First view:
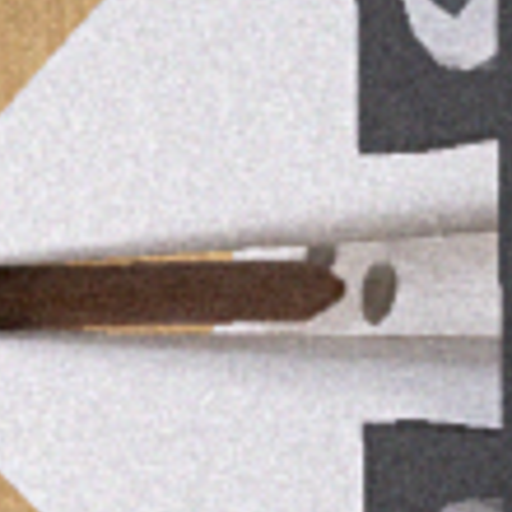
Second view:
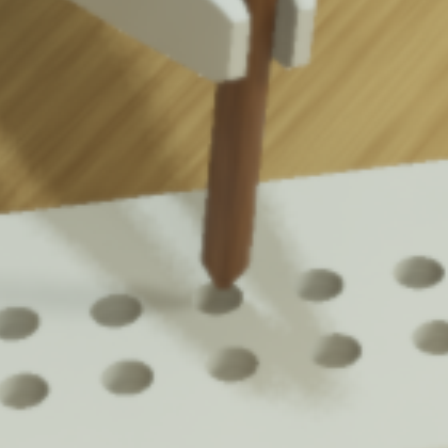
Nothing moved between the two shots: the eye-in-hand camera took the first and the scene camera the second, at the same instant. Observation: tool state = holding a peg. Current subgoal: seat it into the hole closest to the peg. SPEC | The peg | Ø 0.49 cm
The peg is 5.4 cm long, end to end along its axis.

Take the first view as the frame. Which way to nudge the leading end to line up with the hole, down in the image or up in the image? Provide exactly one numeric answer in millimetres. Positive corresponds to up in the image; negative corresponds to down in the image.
0.2
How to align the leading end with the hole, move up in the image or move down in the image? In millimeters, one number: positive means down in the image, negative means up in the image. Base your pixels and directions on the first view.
-0.2
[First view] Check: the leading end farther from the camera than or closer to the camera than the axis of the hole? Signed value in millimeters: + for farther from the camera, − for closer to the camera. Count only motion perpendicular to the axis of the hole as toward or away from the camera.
1.2
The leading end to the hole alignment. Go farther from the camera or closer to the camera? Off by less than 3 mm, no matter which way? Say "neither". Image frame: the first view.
neither
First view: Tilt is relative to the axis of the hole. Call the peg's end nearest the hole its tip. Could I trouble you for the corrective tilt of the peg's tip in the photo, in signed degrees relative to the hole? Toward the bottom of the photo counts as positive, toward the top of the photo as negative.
+9°
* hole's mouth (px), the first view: (378, 291)
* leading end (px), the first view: (341, 289)
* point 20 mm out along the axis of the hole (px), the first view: (135, 257)
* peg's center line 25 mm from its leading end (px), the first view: (33, 297)
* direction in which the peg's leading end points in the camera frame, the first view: [0.97, -0.03, 0.22]
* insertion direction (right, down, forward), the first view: [0.97, 0.12, 0.21]
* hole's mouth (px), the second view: (217, 297)
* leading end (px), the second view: (222, 285)
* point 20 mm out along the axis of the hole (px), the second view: (206, 134)
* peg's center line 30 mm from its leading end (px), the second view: (248, 16)
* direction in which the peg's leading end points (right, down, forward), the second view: [-0.09, 0.76, 0.64]
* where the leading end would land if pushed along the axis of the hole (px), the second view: (224, 304)
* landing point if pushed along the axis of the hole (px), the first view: (369, 293)
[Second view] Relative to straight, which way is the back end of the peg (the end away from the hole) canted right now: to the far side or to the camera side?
Far side
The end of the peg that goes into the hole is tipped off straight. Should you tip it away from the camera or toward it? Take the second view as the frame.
away
